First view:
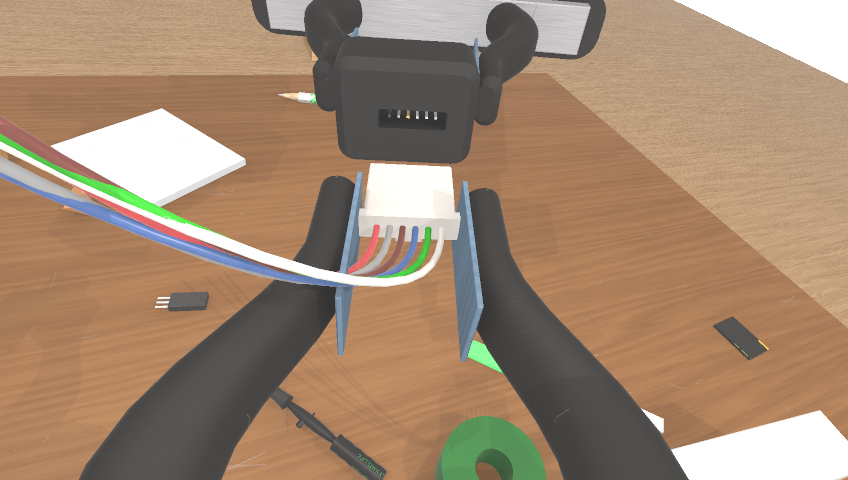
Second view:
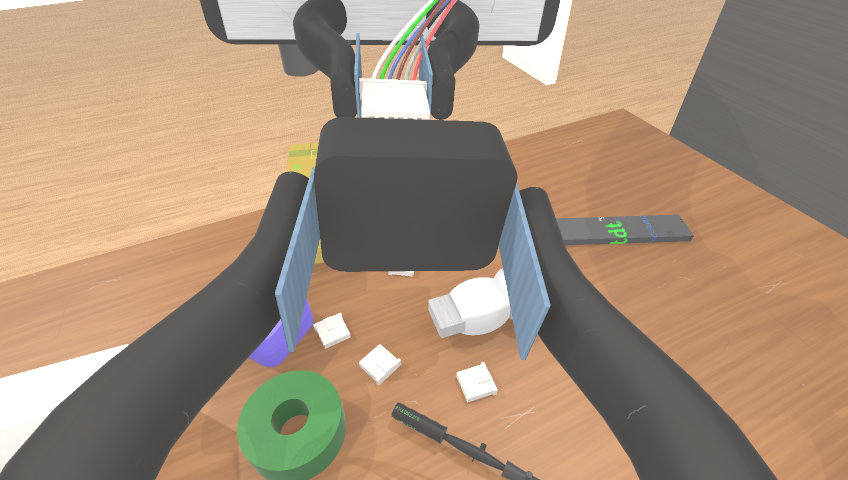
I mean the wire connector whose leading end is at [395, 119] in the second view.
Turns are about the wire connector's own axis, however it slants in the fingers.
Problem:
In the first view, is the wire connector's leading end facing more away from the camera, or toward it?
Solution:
away
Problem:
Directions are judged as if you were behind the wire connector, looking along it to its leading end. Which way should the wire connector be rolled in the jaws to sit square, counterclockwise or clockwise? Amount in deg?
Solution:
clockwise, 2.8°
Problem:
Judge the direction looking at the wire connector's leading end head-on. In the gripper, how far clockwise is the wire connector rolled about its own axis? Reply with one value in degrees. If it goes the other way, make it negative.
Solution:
2.8
